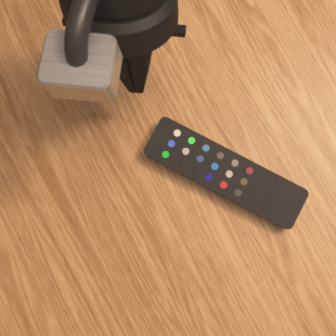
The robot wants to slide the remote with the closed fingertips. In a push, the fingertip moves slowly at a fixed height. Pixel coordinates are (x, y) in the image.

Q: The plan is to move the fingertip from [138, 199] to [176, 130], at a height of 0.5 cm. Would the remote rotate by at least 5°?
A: Yes.
